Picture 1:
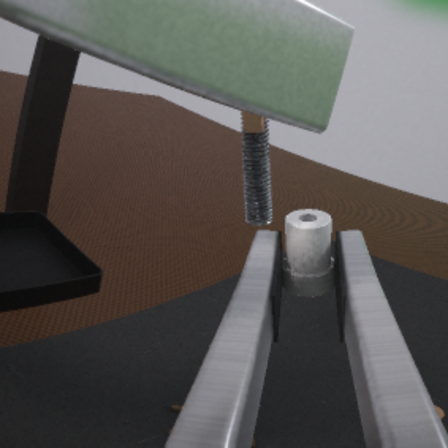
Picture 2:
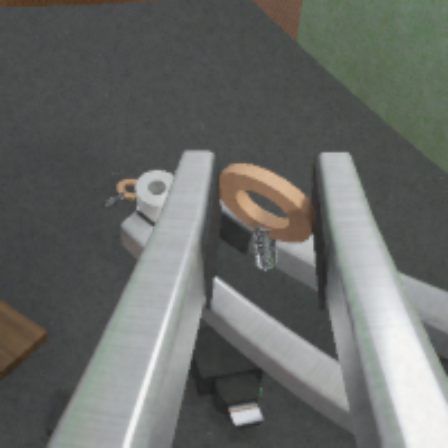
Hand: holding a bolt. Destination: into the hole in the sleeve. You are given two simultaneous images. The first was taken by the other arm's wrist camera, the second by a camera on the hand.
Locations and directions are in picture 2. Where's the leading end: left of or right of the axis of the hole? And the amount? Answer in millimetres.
Right, 31.9 mm
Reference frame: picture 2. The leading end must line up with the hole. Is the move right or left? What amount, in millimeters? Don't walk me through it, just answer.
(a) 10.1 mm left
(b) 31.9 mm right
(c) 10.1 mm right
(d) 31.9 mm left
d
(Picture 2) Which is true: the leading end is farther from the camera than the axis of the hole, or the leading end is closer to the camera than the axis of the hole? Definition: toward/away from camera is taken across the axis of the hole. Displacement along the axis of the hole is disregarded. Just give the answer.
Closer
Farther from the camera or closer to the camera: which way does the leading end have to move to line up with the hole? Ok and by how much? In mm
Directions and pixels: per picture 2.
Farther, 42.1 mm
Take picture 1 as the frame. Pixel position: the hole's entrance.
(308, 217)
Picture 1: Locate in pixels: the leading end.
(259, 220)
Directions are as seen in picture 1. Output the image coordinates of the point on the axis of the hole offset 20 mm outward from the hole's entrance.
(307, 164)
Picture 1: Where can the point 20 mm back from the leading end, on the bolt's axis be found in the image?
(255, 133)
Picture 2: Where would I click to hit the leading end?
(265, 261)
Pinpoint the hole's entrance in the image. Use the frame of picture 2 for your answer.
(157, 187)
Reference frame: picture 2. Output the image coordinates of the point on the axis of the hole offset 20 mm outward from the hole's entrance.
(152, 157)
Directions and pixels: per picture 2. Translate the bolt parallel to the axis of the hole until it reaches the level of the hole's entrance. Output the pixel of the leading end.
(262, 290)
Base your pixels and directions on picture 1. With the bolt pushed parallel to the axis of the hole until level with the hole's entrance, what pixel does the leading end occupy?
(263, 306)
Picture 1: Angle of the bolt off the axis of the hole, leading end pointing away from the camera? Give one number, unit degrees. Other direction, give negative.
-2
